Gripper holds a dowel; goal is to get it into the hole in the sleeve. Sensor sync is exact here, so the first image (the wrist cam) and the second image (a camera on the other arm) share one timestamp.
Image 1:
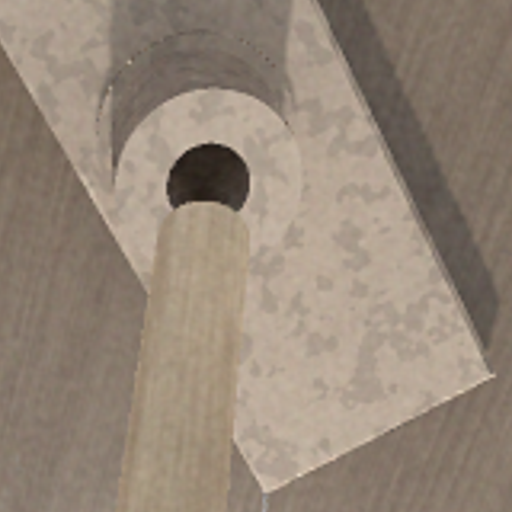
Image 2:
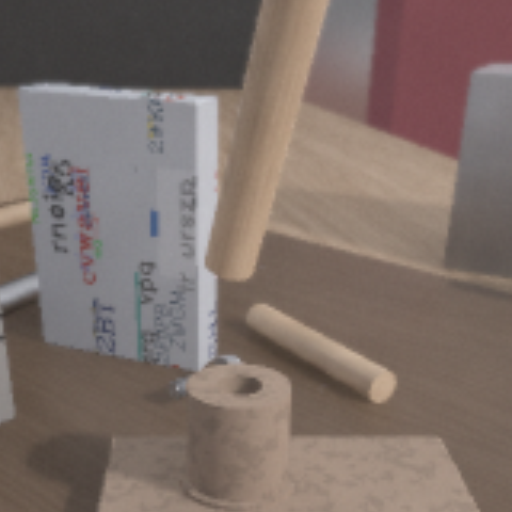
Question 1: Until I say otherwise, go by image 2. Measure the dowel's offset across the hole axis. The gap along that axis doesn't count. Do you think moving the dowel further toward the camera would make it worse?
Yes
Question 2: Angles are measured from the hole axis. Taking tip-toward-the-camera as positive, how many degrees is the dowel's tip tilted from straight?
-15 degrees
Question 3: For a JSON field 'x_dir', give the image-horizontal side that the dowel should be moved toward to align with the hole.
right
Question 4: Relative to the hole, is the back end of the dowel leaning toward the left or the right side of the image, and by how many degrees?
Toward the right side, 12 degrees
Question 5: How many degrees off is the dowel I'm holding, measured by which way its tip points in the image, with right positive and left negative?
-12°
